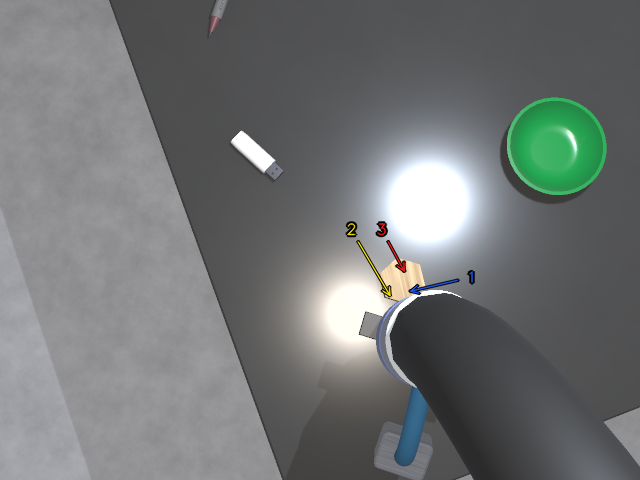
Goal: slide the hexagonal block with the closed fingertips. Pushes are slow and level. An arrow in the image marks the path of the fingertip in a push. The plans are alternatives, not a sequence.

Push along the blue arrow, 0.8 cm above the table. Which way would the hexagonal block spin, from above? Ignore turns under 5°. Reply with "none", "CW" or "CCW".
CW

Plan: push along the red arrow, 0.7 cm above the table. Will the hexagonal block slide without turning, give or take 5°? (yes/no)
no
